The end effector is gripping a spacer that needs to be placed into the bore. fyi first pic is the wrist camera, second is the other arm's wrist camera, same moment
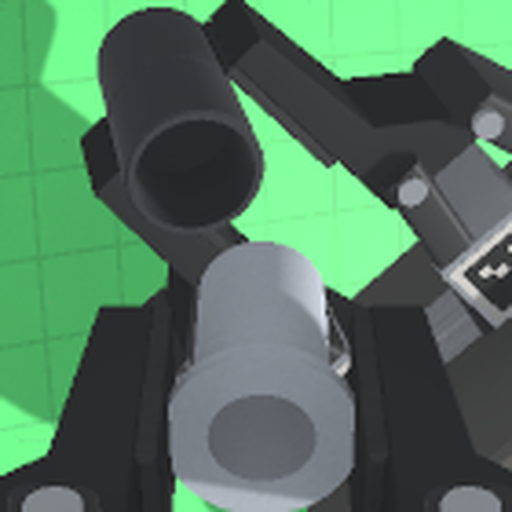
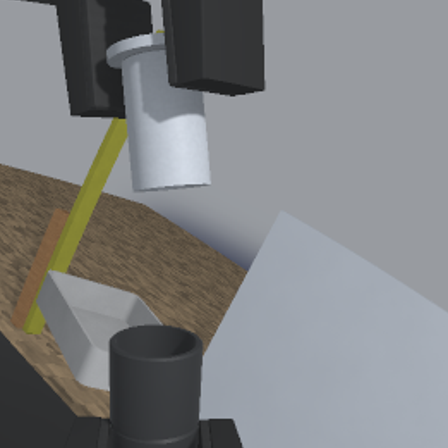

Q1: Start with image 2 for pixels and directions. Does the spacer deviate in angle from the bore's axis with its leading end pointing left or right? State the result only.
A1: Right

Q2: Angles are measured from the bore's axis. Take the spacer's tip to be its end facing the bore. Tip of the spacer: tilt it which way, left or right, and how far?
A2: 7° to the left

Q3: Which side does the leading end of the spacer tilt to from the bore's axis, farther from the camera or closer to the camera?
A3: Closer

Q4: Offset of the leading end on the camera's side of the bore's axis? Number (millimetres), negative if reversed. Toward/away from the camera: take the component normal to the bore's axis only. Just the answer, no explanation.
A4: +1.1

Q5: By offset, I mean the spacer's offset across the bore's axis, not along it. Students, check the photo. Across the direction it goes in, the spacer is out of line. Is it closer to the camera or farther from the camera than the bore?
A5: Closer

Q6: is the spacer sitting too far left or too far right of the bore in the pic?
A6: too far right
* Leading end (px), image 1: (261, 296)
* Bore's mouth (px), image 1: (195, 175)
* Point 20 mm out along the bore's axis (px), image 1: (225, 257)
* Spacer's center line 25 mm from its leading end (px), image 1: (261, 434)
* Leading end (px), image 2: (171, 187)
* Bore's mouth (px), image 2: (156, 340)
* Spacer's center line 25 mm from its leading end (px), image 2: (159, 51)
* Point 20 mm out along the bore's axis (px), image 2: (158, 238)
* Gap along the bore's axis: 29.4 mm
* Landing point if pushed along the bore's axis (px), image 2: (166, 342)
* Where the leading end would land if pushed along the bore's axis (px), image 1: (213, 169)
